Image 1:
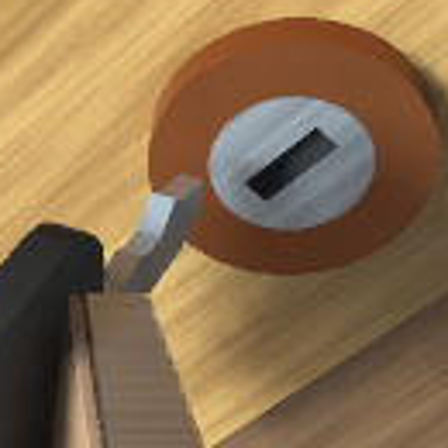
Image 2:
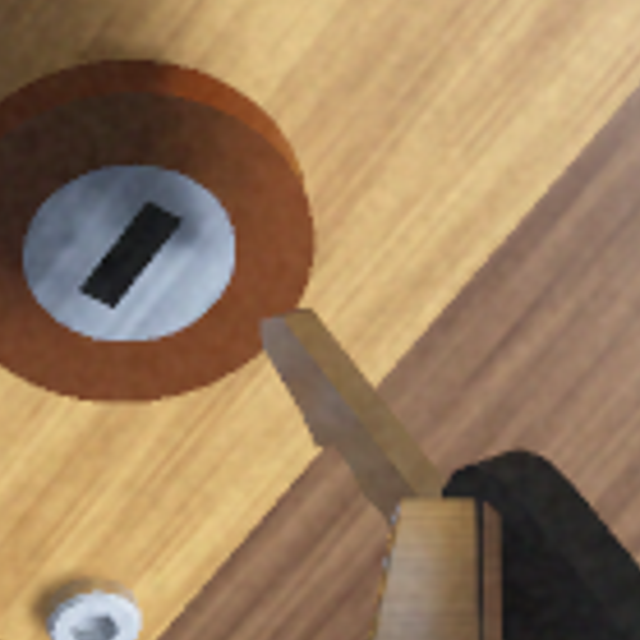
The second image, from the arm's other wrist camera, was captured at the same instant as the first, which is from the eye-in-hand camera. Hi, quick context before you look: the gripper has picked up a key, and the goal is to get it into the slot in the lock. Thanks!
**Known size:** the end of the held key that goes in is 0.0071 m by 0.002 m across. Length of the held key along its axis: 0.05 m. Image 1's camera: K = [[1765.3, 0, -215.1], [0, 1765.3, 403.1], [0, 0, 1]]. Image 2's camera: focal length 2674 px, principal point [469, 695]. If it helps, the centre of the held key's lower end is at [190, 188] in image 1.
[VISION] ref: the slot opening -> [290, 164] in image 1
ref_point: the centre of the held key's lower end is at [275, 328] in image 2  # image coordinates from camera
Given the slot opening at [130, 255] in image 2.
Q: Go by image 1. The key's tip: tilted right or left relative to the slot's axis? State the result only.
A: Right

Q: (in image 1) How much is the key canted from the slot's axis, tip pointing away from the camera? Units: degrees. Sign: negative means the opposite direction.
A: 6

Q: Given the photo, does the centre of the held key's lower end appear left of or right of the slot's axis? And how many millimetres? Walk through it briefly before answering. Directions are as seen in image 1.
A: Tip at [190, 188], slot at [290, 164]
Gap along the axis ≈ 6.9 mm
Pushed straight in, it lands at [193, 139]
Its miss has a component of 98.3 px left
Scale that way ≈ 12.63 px/mm
Offset = 98.3 / 12.63 = 7.8 mm
So: Left, 7.8 mm

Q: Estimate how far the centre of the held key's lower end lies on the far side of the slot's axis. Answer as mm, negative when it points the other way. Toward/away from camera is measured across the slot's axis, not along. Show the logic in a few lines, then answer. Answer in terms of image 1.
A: Image 1: tip at [190, 188], slot at [290, 164]
Image 2: tip at [275, 328], slot at [130, 255]
Let g be the gap along the axis, d the offset away from image 1's camera, and s the offset to the right in image 1
s ≈ -7.8 mm
In image 1 it looks 1.5 mm out along the axis: 0.57 g + 0.82 d + 0.04 s = 1.5
In image 2 it looks 5.6 mm out along the axis: 0.57 g - 0.82 d + 0.06 s = 5.6
Solving: g = 6.9 mm, d = -2.6 mm
So: -2.6

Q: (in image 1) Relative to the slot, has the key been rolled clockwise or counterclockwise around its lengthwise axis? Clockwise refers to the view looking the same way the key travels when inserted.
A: Counterclockwise

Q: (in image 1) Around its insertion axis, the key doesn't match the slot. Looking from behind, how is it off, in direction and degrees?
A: Counter-clockwise by 38°
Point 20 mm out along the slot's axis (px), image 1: [292, 321]
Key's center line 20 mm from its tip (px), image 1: [93, 319]
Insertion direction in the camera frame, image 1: [0.20, -0.67, 0.71]
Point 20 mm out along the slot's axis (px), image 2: [163, 459]
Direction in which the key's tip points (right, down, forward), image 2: [-0.48, -0.66, 0.57]
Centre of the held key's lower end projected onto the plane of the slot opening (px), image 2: [261, 263]
